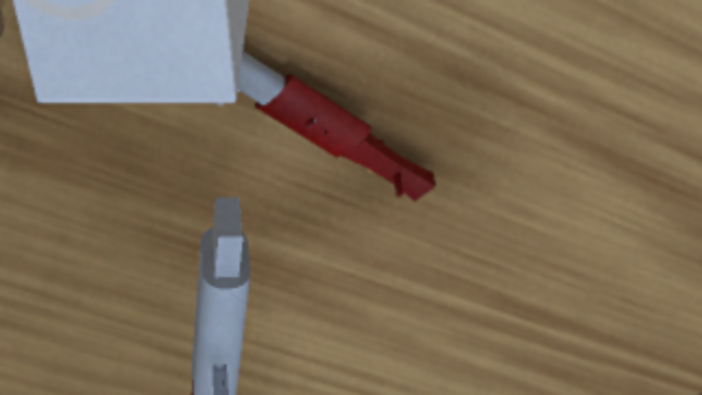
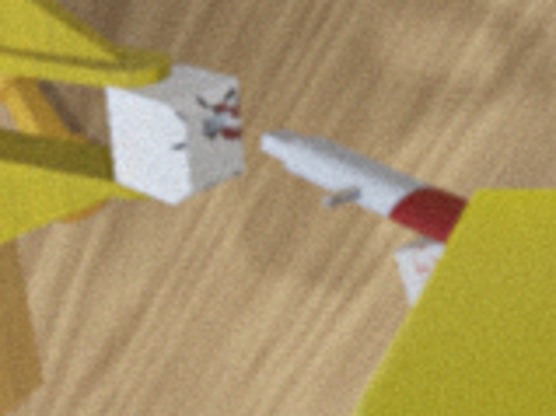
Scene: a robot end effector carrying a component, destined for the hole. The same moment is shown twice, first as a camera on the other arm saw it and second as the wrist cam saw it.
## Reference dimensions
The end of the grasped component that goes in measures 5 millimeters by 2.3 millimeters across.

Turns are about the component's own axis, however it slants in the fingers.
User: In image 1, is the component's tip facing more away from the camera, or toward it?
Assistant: toward
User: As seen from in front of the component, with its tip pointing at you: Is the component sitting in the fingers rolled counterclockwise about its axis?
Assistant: yes
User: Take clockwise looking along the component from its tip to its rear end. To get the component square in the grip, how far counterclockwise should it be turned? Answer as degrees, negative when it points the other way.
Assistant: -9.5
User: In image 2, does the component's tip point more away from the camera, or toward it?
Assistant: away
